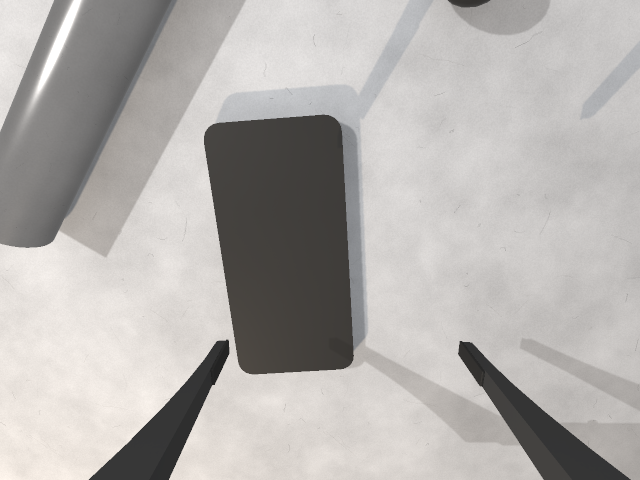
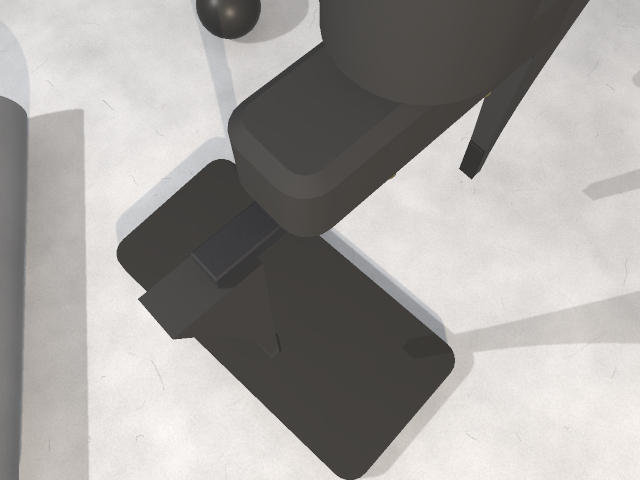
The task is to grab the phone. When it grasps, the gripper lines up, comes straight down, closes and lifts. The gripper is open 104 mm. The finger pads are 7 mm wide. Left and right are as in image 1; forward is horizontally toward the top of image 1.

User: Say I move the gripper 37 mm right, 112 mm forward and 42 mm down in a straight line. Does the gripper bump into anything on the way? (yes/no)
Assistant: no
